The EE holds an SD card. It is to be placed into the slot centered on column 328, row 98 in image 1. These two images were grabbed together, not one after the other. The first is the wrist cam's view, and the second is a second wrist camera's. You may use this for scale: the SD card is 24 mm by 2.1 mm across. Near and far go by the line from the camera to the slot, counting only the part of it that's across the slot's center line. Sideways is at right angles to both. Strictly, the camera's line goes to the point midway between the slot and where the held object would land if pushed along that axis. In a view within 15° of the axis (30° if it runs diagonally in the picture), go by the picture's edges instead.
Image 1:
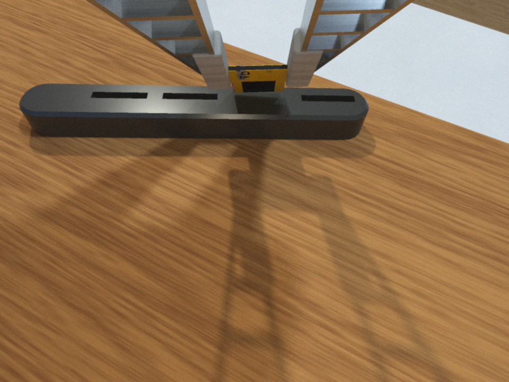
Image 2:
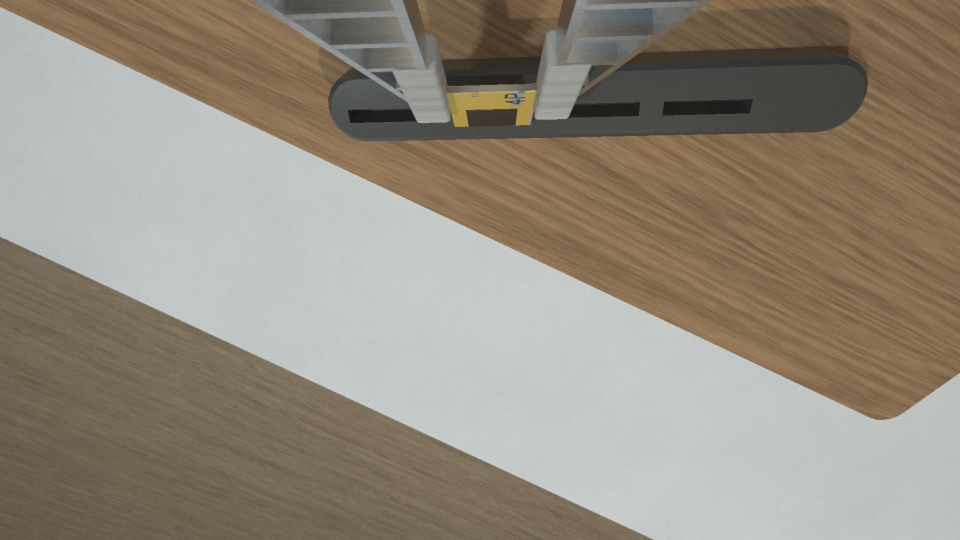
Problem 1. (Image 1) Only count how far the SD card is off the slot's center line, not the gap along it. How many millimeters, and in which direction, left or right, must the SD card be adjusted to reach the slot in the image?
34.1 mm, right
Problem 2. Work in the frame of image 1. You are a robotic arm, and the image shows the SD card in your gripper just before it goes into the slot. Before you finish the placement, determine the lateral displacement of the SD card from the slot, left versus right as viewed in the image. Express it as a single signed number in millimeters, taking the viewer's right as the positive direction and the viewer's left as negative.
-34.1 mm
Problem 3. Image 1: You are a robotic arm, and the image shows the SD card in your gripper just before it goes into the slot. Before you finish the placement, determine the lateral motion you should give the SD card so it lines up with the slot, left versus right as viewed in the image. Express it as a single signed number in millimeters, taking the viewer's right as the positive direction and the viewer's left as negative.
+34.1 mm
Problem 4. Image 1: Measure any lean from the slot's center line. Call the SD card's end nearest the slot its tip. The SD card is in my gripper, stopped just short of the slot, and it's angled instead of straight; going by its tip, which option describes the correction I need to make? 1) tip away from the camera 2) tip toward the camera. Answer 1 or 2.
2
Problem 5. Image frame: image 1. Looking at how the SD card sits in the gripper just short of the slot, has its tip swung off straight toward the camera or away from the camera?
Its tip has swung 34.6° away from the camera.
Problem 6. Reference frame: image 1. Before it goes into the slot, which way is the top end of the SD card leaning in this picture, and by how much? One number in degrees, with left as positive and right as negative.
-2.5°
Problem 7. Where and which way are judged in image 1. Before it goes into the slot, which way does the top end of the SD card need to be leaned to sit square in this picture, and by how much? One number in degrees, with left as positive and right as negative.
2.5°
